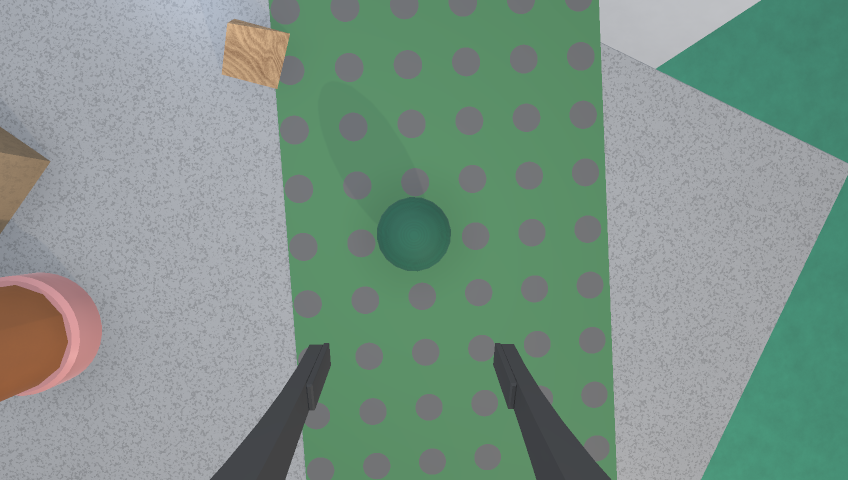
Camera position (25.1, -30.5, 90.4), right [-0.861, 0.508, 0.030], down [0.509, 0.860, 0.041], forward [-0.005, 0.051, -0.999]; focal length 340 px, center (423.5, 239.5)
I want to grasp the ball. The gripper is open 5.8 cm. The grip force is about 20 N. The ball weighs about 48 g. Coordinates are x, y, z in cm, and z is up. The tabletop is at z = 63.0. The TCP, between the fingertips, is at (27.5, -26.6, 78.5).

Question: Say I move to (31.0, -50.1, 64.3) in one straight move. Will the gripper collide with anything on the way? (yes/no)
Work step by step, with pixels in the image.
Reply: Path of the gripper's tip: (412, 353) to (210, 37)
Height above the table: 15.5 cm to 1.3 cm
After 26.2 cm, a finger hits the pyramid at (255, 39).
Answer: yes

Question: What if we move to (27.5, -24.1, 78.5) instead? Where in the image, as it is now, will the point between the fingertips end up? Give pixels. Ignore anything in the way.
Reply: (448, 412)

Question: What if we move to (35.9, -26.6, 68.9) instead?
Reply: (299, 364)
